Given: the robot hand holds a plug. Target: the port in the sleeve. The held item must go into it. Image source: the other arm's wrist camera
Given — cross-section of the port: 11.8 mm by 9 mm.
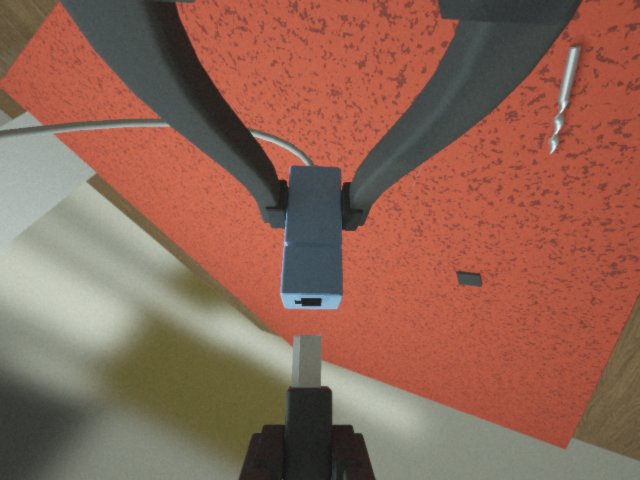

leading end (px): (310, 336)
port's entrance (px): (311, 302)
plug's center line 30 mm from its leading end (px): (307, 444)
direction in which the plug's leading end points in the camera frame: [0.01, -0.92, 0.38]
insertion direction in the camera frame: [0.01, -0.91, 0.42]
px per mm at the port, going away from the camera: 0.7
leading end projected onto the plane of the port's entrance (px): (311, 304)
